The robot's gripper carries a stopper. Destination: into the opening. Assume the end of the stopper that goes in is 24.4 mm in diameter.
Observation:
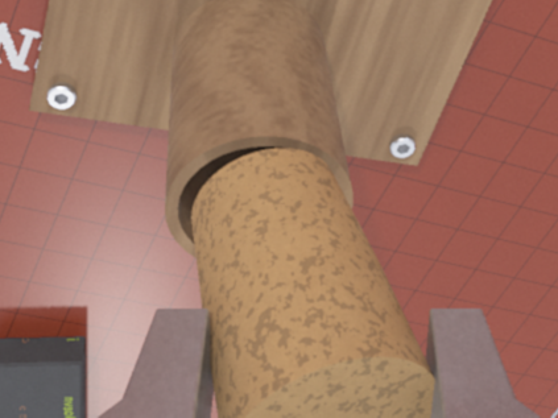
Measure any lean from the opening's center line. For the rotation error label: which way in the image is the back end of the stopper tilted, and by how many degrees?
Right, 10°
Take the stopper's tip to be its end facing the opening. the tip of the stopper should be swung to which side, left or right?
right
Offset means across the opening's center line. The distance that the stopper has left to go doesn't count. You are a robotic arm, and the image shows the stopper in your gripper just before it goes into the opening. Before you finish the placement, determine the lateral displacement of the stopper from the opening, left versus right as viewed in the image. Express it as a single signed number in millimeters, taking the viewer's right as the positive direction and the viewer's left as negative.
+1 mm
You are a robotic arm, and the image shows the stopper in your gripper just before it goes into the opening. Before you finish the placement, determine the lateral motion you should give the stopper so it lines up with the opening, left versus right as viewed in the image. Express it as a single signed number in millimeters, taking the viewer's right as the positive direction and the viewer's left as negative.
-1 mm
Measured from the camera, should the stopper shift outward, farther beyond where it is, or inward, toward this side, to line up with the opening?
Outward
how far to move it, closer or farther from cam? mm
farther, 5 mm
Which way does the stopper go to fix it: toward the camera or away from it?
Away from the camera, 5 mm.
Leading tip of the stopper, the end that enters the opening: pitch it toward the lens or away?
Away
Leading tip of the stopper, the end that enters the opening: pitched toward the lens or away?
Toward the lens
